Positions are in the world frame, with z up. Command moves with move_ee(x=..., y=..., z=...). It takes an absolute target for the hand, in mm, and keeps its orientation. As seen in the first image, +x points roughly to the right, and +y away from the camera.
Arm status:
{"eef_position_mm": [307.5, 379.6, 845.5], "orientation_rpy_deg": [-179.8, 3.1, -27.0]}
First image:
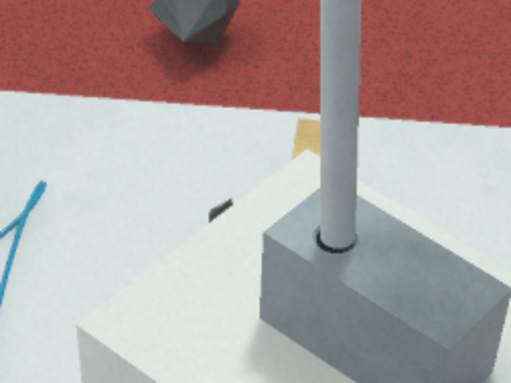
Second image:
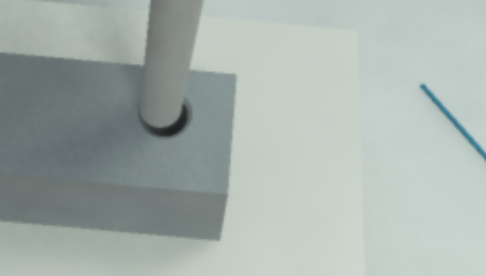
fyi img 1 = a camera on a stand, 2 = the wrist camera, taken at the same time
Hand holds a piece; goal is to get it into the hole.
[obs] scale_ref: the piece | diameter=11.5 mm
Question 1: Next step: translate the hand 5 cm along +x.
move_ee(x=357.5, y=379.6, z=845.5)

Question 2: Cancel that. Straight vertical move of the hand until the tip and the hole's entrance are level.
move_ee(x=307.5, y=379.6, z=843.4)

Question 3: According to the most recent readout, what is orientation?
[-179.8, 3.1, -27.0]
